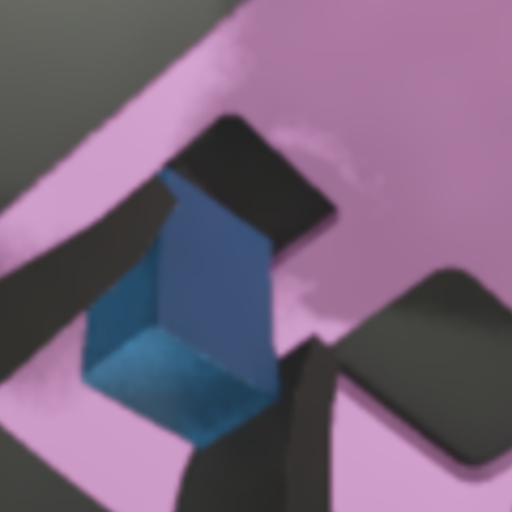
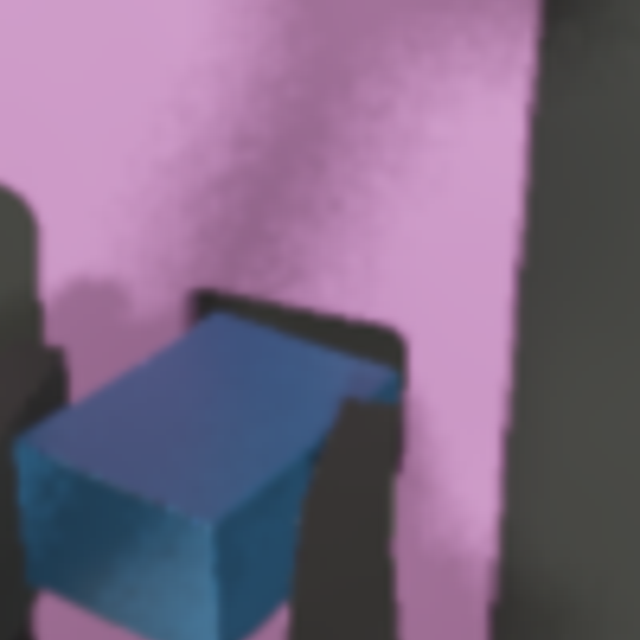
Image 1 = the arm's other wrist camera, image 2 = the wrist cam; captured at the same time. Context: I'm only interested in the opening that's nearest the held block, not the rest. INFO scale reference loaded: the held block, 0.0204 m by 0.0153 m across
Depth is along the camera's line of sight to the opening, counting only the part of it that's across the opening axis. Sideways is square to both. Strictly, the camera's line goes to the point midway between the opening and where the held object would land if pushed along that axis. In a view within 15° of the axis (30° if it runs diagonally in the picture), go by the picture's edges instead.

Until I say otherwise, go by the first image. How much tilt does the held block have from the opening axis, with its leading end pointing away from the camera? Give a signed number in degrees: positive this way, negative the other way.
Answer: -6

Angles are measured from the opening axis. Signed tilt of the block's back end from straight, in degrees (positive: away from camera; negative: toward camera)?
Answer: +6°

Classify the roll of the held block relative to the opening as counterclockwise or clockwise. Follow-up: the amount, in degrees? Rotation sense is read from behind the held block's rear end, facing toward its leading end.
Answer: 0 deg

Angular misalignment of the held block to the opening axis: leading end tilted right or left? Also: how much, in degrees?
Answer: Left, 12 deg

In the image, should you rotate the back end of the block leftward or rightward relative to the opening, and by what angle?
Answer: Leftward, 12°
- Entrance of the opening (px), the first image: (245, 196)
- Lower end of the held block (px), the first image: (184, 232)
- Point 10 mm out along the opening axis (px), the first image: (234, 231)
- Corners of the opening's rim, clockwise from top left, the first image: (146, 176), (231, 105), (347, 215), (259, 280)
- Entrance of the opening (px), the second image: (291, 386)
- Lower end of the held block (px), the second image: (303, 409)
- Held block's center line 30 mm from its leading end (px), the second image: (113, 555)
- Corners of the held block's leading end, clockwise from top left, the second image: (215, 309), (401, 371), (395, 507), (215, 441)
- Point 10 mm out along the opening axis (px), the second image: (260, 432)
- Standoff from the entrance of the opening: 12 mm
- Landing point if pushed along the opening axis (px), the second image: (338, 354)
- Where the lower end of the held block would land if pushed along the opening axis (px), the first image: (201, 192)

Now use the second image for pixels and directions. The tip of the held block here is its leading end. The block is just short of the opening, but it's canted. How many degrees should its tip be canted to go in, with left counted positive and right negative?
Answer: +12°

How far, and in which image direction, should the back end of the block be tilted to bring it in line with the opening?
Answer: 12° to the right
